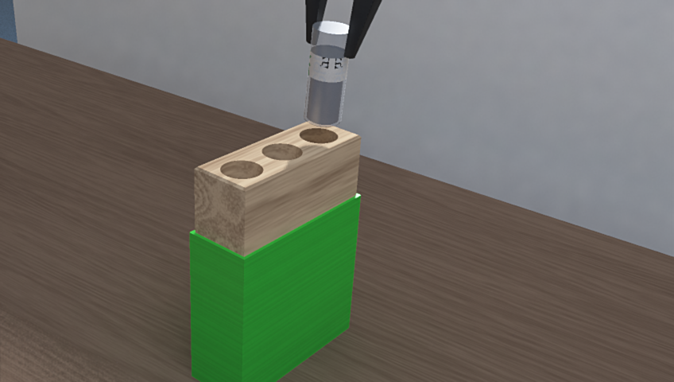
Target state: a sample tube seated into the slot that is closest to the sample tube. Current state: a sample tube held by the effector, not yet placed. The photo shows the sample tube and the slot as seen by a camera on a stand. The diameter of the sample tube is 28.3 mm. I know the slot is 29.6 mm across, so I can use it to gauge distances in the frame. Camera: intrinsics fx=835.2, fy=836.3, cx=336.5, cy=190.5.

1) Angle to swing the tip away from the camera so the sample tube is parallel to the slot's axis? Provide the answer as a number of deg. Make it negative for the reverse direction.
-2

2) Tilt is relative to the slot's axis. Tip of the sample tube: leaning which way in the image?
Left

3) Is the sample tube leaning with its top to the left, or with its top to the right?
Top to the right
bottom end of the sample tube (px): (322, 119)
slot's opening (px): (318, 135)
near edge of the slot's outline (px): (318, 143)
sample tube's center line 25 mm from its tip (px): (325, 88)
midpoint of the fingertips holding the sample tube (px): (329, 50)
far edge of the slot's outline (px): (319, 128)
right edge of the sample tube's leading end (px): (339, 121)
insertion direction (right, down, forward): [-0.07, 0.89, 0.45]
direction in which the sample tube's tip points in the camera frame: [-0.11, 0.87, 0.47]
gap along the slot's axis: 1.34 cm
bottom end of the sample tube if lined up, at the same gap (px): (319, 119)
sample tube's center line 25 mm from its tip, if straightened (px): (324, 88)
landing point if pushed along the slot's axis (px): (321, 136)
